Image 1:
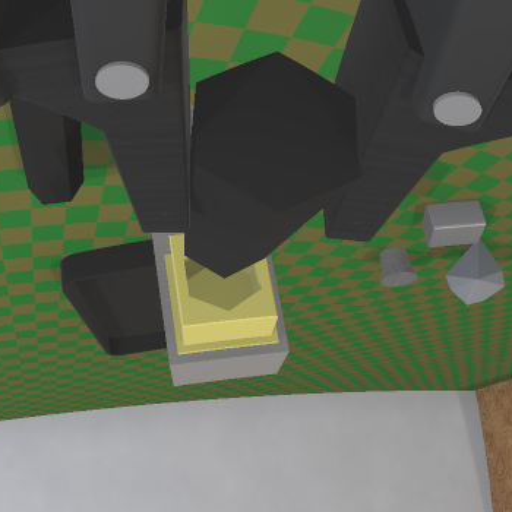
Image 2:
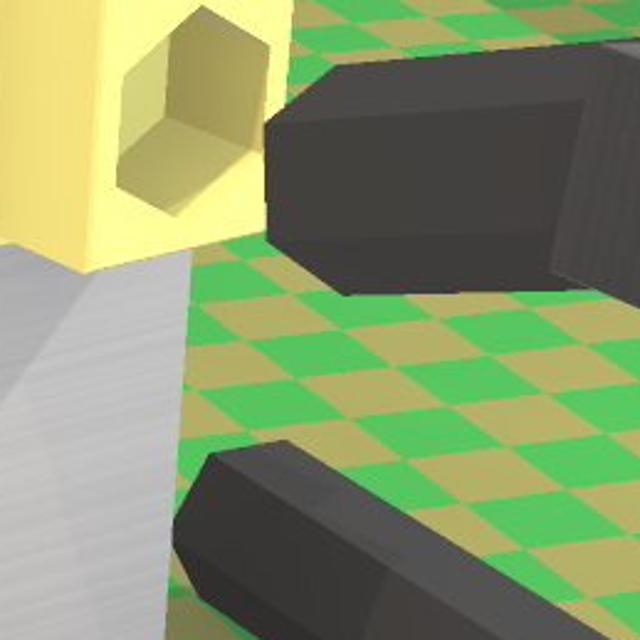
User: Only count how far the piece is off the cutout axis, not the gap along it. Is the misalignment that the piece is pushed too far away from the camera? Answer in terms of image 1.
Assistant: Yes
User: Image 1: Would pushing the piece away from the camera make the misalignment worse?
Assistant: Yes
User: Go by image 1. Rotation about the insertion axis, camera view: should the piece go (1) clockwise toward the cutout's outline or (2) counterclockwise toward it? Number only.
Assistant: 2
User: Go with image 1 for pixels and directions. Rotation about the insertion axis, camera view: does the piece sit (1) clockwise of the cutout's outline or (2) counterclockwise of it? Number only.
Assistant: 1
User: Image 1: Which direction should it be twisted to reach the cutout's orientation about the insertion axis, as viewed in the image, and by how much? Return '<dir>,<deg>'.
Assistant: counterclockwise,8
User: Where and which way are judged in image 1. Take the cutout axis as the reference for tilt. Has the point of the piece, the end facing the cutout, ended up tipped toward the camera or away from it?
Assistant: Away from it
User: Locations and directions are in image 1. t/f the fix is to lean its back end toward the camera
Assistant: false
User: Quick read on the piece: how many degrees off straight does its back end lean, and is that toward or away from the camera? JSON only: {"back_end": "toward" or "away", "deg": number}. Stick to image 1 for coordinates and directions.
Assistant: {"back_end": "toward", "deg": 18}
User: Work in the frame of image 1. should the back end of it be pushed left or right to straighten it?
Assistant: left
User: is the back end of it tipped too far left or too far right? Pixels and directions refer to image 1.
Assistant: right
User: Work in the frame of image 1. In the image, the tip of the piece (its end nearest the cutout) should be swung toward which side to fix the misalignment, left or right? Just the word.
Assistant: right
